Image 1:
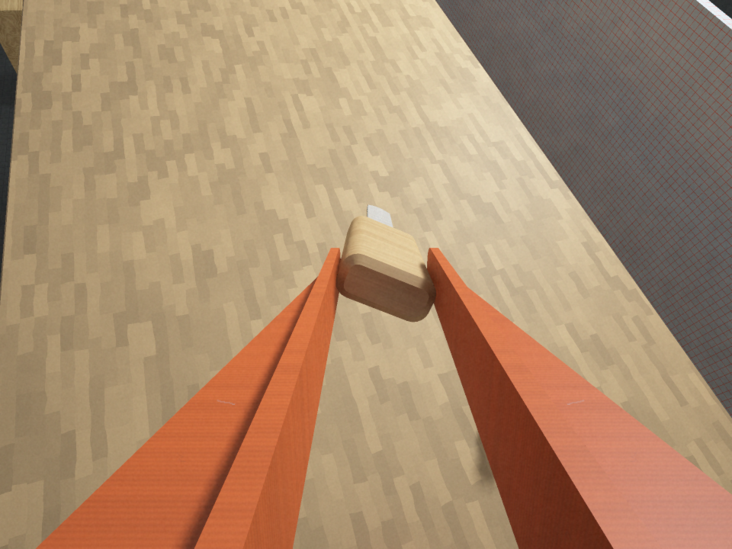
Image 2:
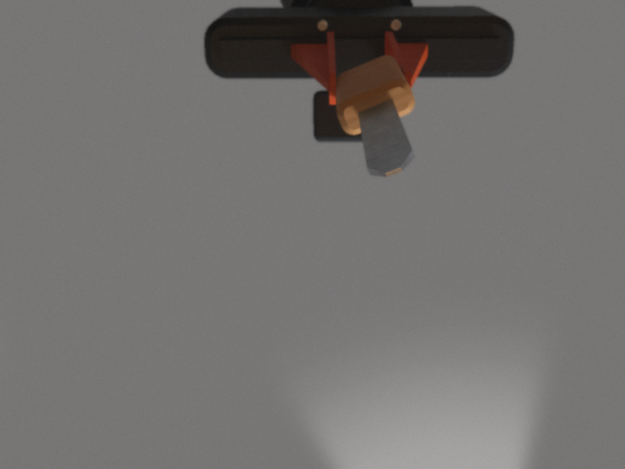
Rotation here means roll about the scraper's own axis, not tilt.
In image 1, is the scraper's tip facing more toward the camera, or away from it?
away
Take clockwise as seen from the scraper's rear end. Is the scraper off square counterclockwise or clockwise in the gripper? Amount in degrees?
22° clockwise
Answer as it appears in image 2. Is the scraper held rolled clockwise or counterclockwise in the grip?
counterclockwise
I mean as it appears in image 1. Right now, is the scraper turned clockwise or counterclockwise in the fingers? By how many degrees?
22° clockwise
